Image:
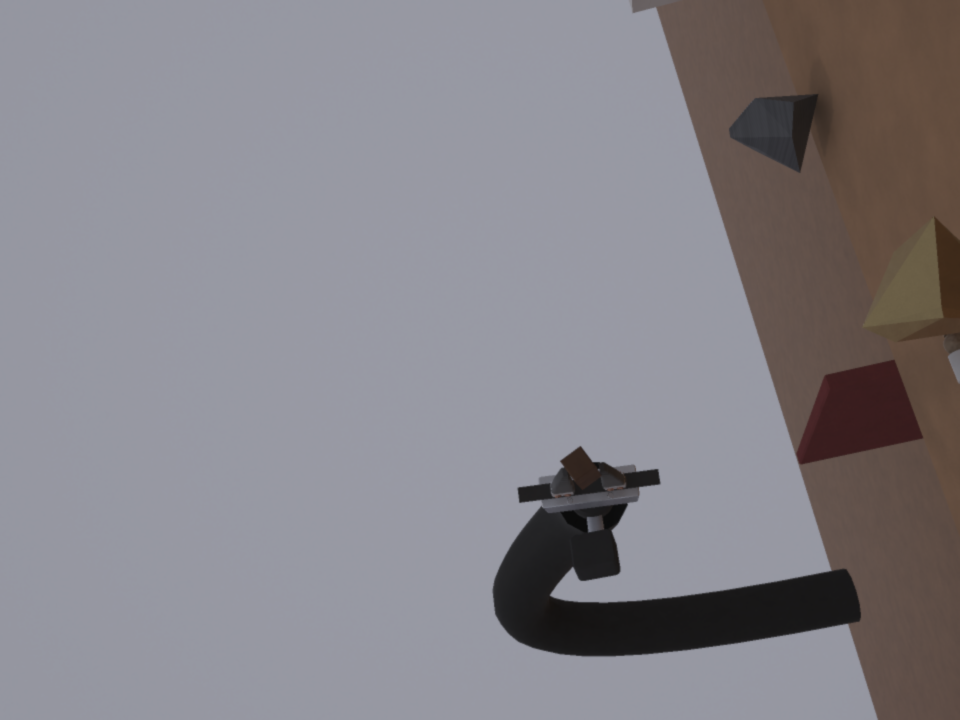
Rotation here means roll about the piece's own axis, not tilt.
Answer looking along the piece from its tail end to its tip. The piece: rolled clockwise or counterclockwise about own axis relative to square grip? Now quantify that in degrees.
Clockwise, 28°

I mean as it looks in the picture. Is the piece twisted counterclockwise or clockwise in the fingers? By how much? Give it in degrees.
Counterclockwise, 28°

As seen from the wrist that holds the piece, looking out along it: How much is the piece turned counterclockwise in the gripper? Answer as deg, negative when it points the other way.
-28
